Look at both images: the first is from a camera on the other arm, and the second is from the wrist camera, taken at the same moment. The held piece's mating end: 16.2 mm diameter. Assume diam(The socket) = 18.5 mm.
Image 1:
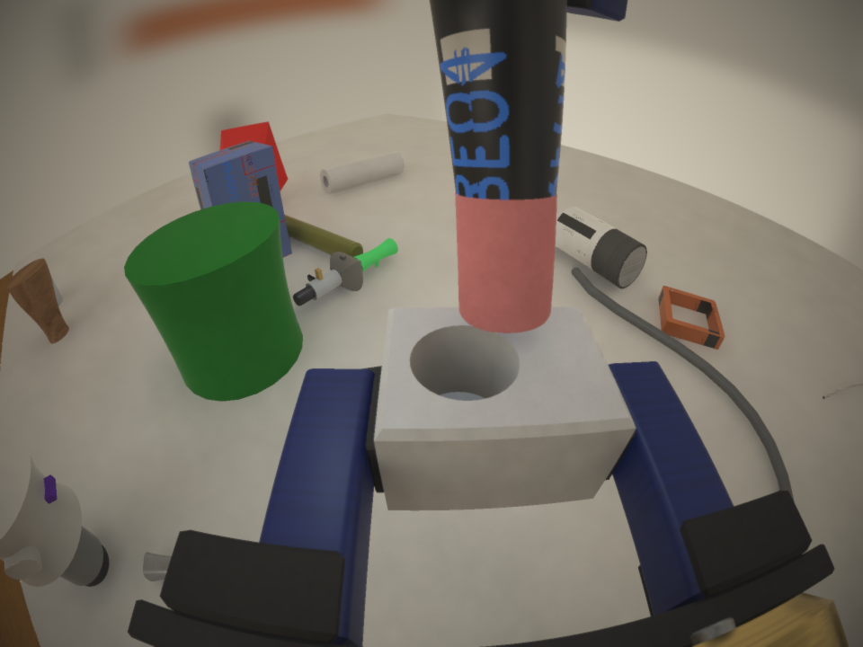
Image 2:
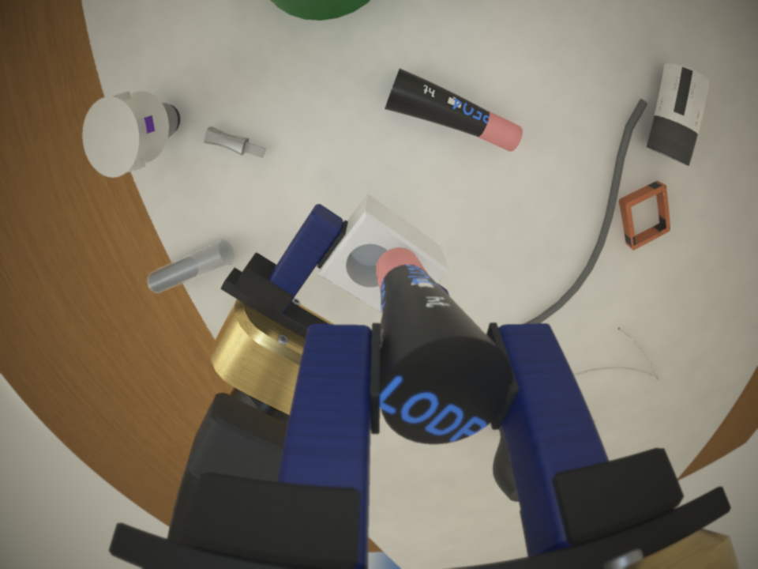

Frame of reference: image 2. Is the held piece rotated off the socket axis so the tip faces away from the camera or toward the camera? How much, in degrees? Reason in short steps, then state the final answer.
Tip at [398, 268]
50 mm back along its center line: [424, 333]
If it were straight, that would be at [406, 364]
The difference has a component of 28.3 px toward the camera
At about 3.15 px/mm, that's 28.3 / 3.15 = 9.0 mm
Its back end leans asin(9.0 / 50) = 10° that way, so its tip points away from the camera
Final answer: 10° away
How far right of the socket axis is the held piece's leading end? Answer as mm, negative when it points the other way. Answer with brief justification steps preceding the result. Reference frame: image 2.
Tip at [398, 268], socket at [370, 266]
Gap along the axis ≈ 4.3 mm
Pushed straight in, it lands at [397, 263]
Its miss has a component of 27.4 px right
Scale that way ≈ 2.67 px/mm
Offset = 27.4 / 2.67 = 10.3 mm
Final answer: +10.3
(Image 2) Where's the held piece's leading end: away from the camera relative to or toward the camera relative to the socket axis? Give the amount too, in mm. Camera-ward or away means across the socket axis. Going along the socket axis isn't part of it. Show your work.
Image 2: tip at [398, 268], socket at [370, 266]
Image 1: tip at [504, 312], socket at [465, 359]
Let g be the gap along the axis, d the offset away from image 2's camera, and s the offset to the right in image 2
s ≈ 10.3 mm
In image 2 it looks 0.2 mm out along the axis: 0.46 g + 0.88 d - 0.07 s = 0.2
In image 1 it looks 8.6 mm out along the axis: 0.74 g - 0.48 d + 0.48 s = 8.6
Solving: g = 4.2 mm, d = -1.1 mm
Final answer: 1.1 mm toward
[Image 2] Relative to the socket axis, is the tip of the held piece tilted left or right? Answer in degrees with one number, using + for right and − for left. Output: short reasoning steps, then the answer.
Tip at [398, 268]
50 mm back along its center line: [424, 333]
If it were straight, that would be at [406, 364]
The difference has a component of 16.3 px right
At about 4.19 px/mm, that's 16.3 / 4.19 = 3.9 mm
Its back end leans asin(3.9 / 50) = 4° that way, so its tip points left
Final answer: -4
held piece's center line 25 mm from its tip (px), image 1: [505, 167]
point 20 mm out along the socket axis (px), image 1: [471, 251]
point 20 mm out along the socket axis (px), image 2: [368, 294]
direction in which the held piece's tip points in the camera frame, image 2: [-0.07, -0.34, 0.94]
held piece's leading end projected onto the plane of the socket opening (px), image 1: [502, 331]
